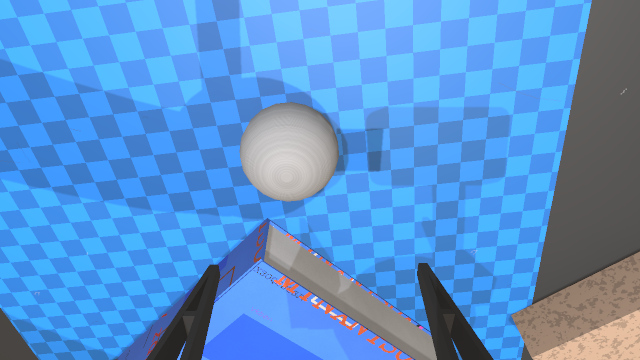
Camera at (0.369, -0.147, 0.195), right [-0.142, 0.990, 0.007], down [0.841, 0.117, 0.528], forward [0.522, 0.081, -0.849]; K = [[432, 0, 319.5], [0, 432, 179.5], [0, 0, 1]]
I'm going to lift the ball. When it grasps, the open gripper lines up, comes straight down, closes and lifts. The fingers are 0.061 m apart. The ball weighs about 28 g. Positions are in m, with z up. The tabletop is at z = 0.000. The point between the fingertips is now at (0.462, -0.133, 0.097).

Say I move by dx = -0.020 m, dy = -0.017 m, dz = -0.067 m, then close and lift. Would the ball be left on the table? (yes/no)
yes

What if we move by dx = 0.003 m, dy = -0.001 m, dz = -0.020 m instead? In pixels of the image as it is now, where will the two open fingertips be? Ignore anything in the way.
(227, 235) and (401, 234)

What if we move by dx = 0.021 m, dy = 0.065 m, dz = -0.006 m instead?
(406, 318) and (576, 317)

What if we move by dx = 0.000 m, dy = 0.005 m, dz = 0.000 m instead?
(234, 271) and (431, 269)

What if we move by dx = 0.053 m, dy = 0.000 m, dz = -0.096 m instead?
(250, 218) and (358, 217)

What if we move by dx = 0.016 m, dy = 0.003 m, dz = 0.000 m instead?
(227, 307) and (413, 305)

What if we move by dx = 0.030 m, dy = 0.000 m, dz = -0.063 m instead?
(244, 222) and (374, 221)
